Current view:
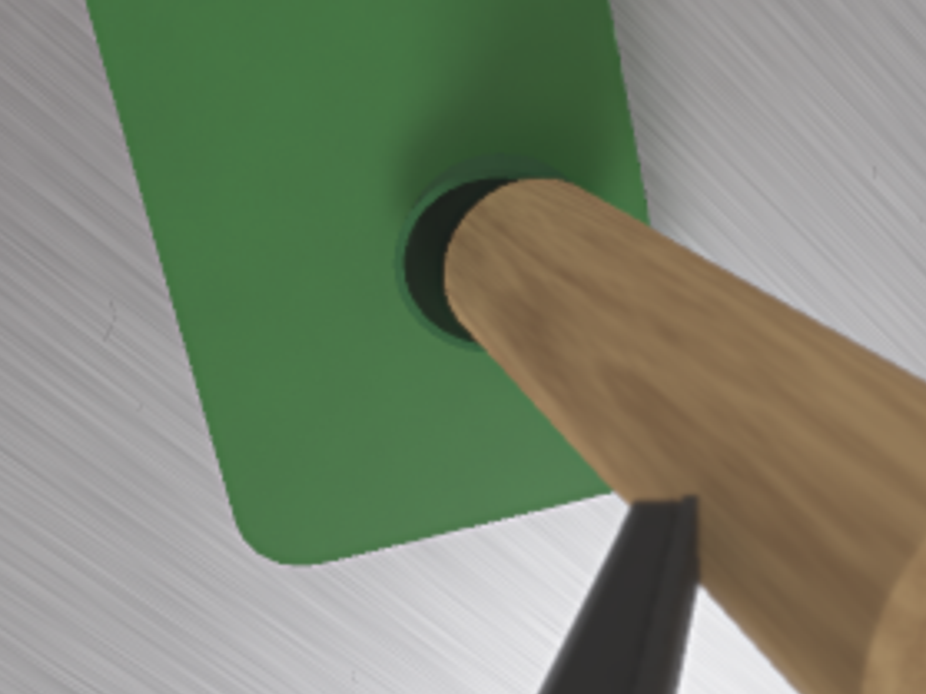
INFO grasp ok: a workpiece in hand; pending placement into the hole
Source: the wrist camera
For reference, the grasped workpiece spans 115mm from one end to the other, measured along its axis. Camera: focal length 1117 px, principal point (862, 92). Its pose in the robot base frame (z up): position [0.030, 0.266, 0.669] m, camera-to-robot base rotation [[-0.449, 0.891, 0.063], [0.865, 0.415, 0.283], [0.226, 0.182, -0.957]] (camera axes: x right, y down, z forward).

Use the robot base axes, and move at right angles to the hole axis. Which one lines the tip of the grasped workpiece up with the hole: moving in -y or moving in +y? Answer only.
-y
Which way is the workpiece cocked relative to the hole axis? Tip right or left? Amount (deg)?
left, 20 degrees
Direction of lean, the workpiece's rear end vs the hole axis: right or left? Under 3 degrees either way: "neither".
right
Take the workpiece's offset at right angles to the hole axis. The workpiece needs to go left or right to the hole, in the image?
Left
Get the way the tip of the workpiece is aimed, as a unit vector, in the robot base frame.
[0.19, -0.31, -0.93]
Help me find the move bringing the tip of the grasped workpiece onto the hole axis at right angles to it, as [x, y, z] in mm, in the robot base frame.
[3.8, -5.1, 0.0]
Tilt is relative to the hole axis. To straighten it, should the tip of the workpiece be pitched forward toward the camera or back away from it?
The tip should be pitched forward toward the camera.
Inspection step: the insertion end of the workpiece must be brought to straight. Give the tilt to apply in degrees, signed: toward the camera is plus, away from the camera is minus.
7°
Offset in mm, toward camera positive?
2.6 mm
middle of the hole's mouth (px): (496, 262)
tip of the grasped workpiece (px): (534, 263)
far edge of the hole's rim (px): (478, 343)
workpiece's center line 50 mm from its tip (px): (662, 365)
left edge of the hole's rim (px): (405, 247)
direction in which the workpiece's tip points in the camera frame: [-0.56, -0.13, 0.82]
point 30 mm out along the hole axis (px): (477, 333)
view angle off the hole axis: 19 degrees
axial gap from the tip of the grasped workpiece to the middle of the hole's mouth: 5.2 mm
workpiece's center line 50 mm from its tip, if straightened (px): (510, 402)
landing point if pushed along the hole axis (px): (536, 253)
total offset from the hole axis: 6.4 mm
